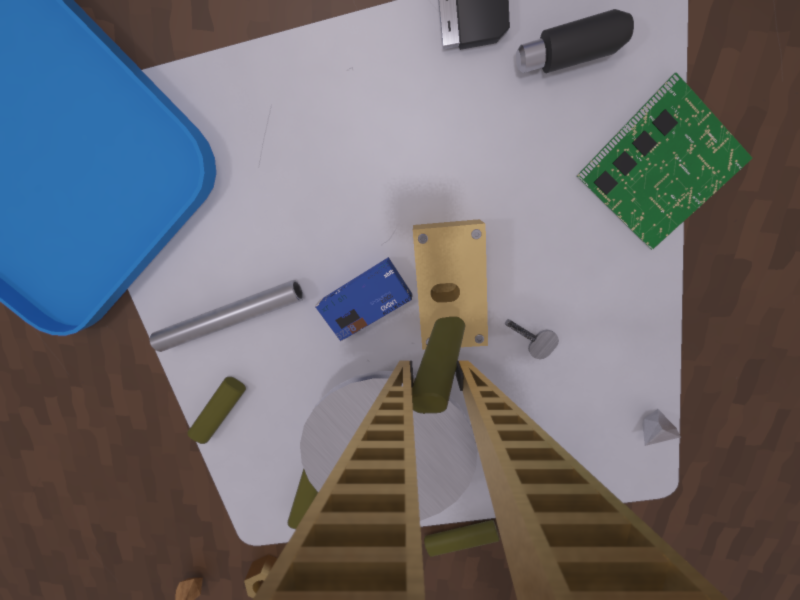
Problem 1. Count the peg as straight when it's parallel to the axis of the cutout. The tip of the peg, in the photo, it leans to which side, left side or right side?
right

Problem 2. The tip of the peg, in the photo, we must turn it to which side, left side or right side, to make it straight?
left

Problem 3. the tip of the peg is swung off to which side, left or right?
right

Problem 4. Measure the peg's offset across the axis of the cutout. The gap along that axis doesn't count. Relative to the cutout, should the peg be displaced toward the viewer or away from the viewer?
Toward the viewer

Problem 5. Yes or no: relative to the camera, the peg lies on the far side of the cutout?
Yes

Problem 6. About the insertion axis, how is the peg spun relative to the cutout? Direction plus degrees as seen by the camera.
CCW 12°

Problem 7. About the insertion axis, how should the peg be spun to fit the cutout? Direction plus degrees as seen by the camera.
CW 12°

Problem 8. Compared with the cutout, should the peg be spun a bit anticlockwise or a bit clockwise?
clockwise

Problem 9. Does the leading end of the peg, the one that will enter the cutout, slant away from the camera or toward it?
toward

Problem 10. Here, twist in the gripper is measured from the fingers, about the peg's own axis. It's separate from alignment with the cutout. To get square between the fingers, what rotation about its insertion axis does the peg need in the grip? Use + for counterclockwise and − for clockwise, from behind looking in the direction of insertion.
-20°
